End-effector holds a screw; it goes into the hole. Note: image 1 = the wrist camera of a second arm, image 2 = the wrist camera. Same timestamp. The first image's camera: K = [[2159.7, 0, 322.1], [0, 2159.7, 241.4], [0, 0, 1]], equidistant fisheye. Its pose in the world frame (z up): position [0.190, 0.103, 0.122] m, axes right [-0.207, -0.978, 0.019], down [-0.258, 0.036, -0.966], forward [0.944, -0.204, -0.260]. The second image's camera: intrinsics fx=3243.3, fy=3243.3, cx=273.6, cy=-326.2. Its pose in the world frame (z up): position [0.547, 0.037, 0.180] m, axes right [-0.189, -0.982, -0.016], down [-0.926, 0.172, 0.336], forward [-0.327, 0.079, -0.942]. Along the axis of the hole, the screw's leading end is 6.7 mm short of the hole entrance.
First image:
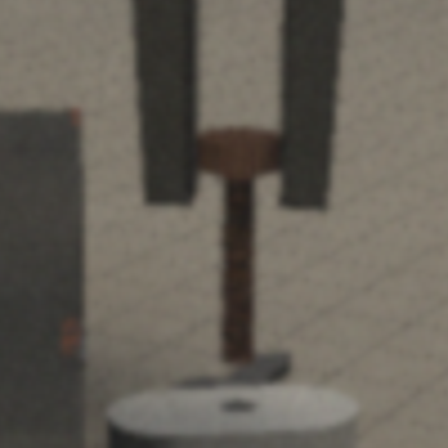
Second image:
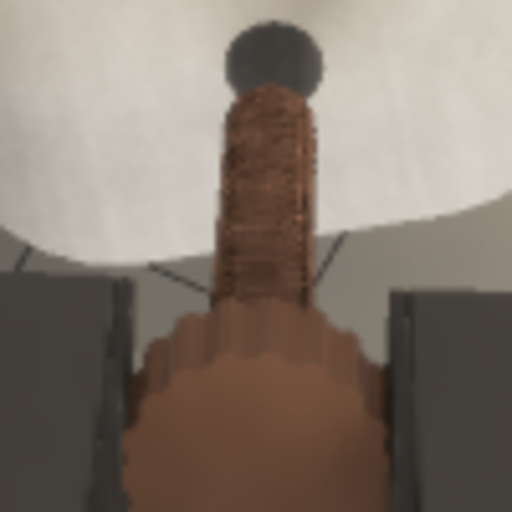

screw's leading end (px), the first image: (237, 360)
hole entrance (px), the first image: (238, 406)
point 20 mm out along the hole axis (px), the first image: (239, 268)
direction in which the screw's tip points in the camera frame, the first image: [-0.02, 0.96, 0.26]
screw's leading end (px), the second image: (270, 125)
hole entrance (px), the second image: (273, 66)
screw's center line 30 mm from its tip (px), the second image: (257, 448)
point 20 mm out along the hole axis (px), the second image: (267, 252)
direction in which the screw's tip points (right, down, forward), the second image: [0.02, -0.34, 0.94]
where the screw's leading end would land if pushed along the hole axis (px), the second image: (272, 67)
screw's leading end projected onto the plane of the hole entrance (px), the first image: (237, 406)

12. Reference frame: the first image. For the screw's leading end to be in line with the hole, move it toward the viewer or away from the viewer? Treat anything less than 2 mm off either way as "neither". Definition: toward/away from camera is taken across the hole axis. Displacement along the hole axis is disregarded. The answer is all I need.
neither
